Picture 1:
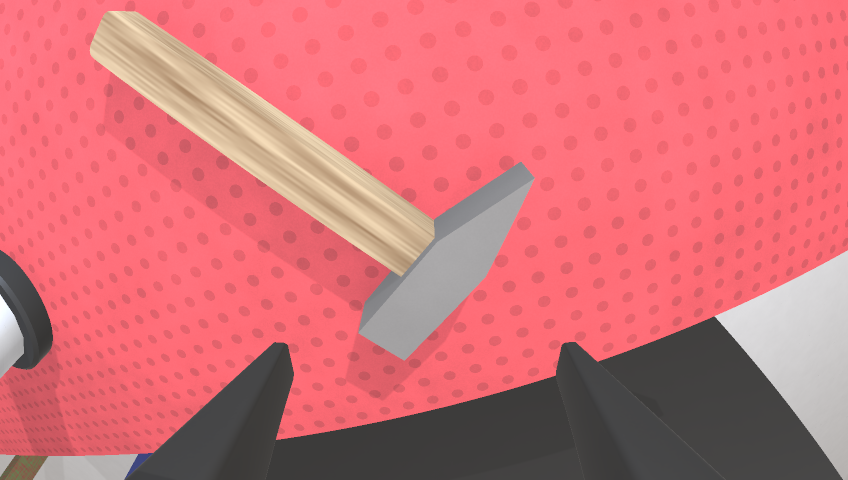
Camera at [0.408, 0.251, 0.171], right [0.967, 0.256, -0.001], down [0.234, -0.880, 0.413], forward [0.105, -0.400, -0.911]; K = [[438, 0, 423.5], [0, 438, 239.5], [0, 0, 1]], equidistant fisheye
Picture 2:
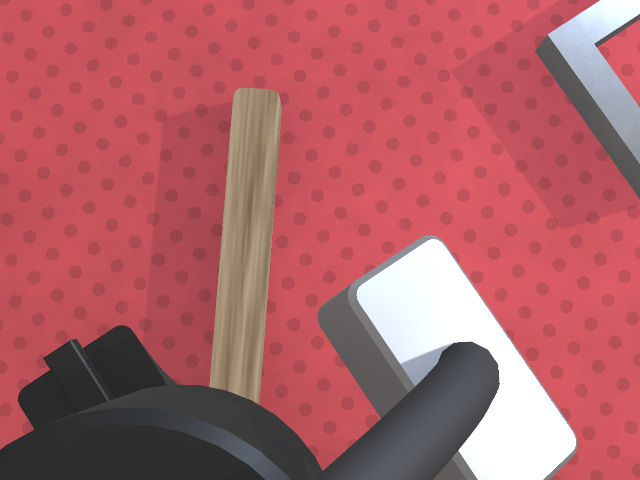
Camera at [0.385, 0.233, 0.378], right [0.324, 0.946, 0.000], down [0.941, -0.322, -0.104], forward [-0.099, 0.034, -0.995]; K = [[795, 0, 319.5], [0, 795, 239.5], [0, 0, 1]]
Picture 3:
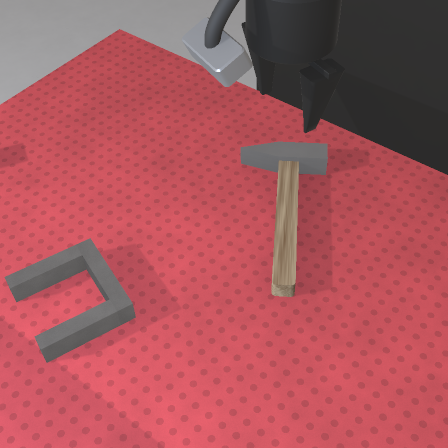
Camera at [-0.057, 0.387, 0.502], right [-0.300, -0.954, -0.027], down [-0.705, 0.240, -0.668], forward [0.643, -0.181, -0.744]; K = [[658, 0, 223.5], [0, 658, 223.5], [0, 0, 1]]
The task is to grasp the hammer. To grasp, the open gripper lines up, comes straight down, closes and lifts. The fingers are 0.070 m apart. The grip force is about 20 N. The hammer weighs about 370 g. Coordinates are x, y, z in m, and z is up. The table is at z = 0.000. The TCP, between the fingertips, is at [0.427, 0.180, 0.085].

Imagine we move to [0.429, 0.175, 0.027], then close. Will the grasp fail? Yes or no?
Yes

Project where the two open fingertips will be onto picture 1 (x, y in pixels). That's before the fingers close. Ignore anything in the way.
[332, 272] and [517, 272]

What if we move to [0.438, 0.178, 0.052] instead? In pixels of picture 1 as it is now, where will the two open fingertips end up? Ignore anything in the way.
[349, 307] and [561, 305]

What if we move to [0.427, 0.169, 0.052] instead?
[312, 321] and [519, 321]

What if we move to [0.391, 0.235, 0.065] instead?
[211, 111] and [484, 100]

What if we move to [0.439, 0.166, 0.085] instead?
[329, 405] and [575, 401]
